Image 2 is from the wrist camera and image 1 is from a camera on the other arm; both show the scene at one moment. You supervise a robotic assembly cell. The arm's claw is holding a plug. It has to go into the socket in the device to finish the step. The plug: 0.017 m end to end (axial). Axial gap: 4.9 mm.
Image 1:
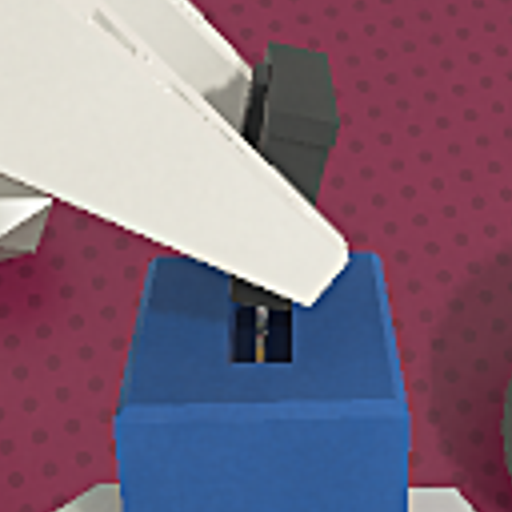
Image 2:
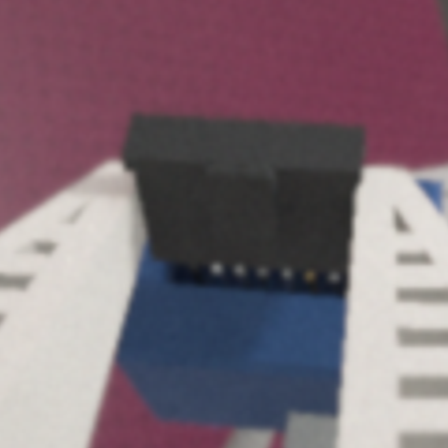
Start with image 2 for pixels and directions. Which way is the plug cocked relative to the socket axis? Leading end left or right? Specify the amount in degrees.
Left, 5°

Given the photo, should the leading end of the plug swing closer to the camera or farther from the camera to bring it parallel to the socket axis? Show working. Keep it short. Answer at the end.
Leading end at (255, 249)
10 mm back along its center line: (248, 187)
If it were straight, that would be at (244, 209)
The difference has a component of 21.3 px farther from the camera
At about 9.58 px/mm, that's 21.3 / 9.58 = 2.2 mm
Its tail end leans asin(2.2 / 10) = 13° that way, so its leading end points closer to the camera
Answer: Farther

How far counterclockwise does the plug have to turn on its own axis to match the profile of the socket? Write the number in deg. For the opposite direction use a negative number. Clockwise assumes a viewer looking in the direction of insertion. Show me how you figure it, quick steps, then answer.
Across its leading end, its midline runs from (156, 242) to (357, 255)
Matched to the socket, that would run from (156, 241) to (357, 256)
So it's rolled about 1° counterclockwise
Answer: -1

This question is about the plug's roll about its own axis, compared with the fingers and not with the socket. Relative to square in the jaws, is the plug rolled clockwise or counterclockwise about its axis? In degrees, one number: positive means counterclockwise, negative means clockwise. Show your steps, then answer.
Across its leading end, its midline runs from (156, 242) to (357, 255)
Square in the fingers, that would run from (155, 246) to (357, 251)
So it's rolled about 3° clockwise
Answer: -3
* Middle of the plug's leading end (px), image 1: (258, 258)
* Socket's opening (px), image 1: (260, 310)
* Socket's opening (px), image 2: (261, 266)
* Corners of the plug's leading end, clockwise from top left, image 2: (160, 222), (359, 235), (355, 275), (152, 262)
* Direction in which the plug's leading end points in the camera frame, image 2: [0.00, 0.73, 0.68]
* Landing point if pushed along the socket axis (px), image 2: (260, 266)
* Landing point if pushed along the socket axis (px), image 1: (260, 309)
